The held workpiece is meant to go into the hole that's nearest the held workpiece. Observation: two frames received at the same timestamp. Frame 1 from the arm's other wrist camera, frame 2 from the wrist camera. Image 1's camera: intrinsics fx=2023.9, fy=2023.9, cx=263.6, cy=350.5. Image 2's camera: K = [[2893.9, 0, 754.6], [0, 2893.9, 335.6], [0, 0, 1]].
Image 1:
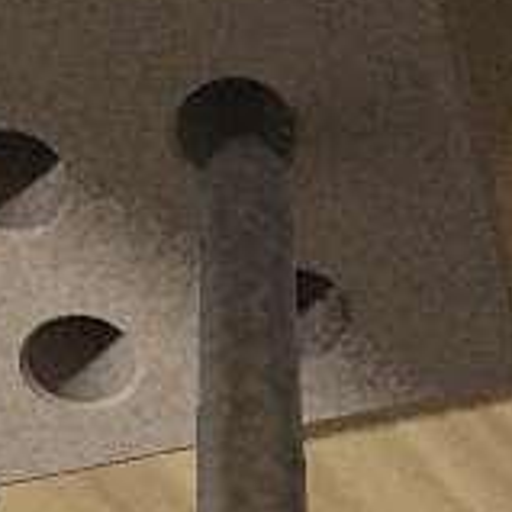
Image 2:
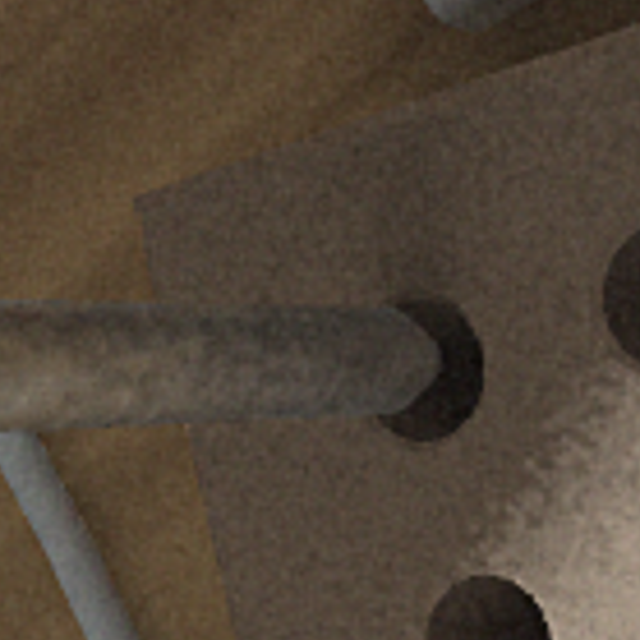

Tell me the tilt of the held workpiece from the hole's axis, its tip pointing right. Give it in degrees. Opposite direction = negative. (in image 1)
-1.3

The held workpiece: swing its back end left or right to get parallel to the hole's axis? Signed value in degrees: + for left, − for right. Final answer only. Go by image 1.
1.3

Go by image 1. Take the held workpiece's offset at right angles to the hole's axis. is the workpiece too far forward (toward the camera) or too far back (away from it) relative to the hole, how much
too far back, 1 mm

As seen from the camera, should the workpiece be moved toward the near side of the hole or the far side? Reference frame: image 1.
near

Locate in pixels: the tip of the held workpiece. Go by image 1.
[244, 155]

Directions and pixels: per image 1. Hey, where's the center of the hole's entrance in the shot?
[235, 134]

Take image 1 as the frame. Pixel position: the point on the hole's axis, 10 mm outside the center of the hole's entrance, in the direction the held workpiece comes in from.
[232, 219]

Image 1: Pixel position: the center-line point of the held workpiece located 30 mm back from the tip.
[250, 458]

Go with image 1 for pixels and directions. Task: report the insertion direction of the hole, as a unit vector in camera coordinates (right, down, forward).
[0.00, -0.61, 0.79]

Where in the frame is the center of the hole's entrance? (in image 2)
[417, 370]

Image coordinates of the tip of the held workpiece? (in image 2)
[413, 360]

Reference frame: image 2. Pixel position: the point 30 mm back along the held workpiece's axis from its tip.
[76, 364]

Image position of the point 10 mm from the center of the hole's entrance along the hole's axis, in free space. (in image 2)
[320, 377]

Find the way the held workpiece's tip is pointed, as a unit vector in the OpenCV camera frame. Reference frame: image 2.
[0.40, 0.00, 0.92]

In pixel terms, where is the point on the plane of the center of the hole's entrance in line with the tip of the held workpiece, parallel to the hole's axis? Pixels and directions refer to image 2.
[427, 359]

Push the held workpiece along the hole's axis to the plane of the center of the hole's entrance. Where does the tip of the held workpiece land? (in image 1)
[244, 142]

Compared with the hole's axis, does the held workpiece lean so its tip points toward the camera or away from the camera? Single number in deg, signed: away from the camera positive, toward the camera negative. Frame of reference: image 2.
0.1
